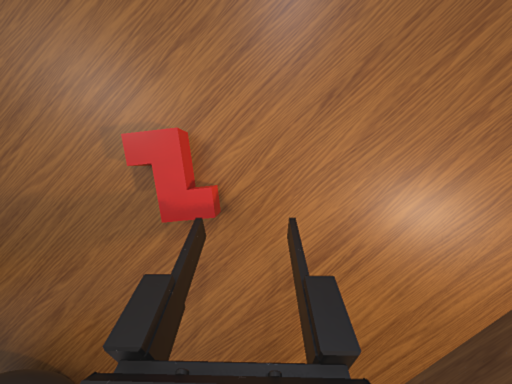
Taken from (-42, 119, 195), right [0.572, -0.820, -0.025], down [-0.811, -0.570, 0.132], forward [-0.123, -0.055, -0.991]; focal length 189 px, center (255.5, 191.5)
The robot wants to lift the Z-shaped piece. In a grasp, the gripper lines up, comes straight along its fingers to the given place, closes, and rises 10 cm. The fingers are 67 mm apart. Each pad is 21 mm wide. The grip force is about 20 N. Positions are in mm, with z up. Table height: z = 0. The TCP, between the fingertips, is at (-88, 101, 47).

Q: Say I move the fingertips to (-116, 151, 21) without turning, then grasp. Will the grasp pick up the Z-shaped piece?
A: Yes

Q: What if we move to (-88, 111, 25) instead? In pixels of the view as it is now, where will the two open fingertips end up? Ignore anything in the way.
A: (203, 212) and (275, 212)

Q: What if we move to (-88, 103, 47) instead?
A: (203, 224) and (285, 225)
